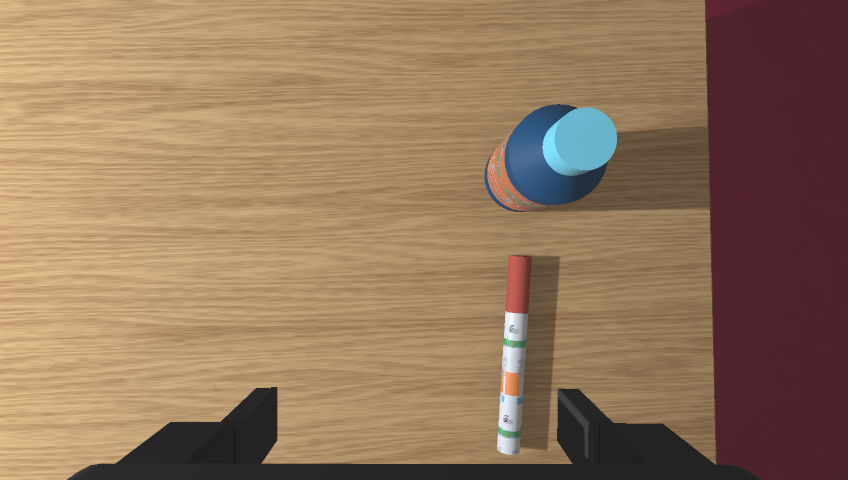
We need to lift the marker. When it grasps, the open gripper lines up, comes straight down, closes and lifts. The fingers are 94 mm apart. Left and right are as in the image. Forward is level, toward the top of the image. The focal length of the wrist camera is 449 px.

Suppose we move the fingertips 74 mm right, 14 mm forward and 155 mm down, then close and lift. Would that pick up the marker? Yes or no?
No

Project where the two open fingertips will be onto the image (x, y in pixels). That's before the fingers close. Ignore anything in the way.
(457, 301) and (594, 302)
